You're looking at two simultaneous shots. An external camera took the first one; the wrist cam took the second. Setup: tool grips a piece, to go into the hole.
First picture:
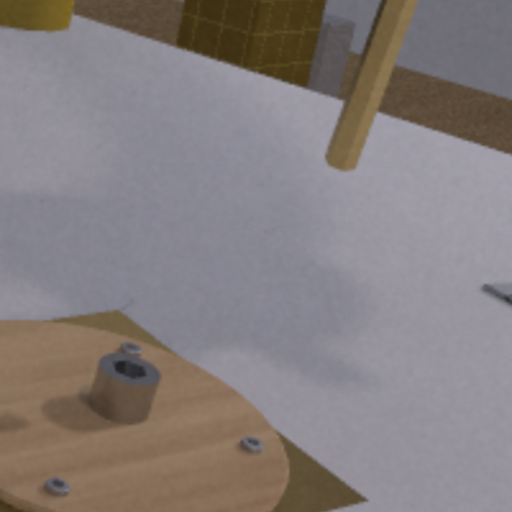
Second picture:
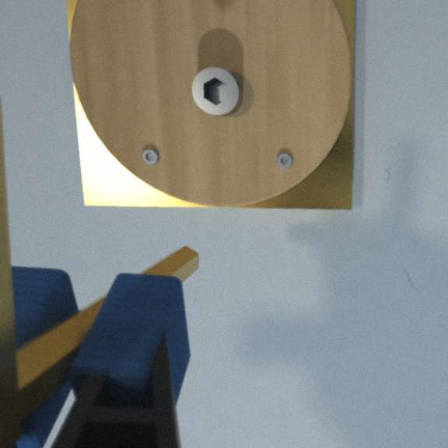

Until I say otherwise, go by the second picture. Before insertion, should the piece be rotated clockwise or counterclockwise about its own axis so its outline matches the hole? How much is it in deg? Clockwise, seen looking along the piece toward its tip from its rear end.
Counterclockwise, 3 deg
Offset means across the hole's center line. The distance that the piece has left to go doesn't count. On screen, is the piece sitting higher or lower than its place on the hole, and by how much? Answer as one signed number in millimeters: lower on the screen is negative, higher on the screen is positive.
-39.5 mm
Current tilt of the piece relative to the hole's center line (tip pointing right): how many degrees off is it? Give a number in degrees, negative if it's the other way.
1
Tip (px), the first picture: (338, 165)
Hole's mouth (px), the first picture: (129, 369)
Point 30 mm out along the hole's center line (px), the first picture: (172, 229)
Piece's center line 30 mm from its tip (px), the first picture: (394, 14)
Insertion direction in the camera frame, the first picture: [-0.20, 0.80, 0.56]
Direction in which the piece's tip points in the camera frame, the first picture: [-0.21, 0.79, 0.57]
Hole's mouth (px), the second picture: (215, 91)
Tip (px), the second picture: (186, 259)
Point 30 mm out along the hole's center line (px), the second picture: (192, 78)
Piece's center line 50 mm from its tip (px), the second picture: (102, 321)
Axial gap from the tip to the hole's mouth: 40.7 mm
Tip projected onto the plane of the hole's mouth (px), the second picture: (217, 235)
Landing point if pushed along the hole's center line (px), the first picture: (274, 347)
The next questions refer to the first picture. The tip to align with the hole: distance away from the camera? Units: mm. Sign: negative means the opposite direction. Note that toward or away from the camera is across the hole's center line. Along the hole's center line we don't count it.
-29.7
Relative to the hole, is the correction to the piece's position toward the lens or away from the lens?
Toward the lens
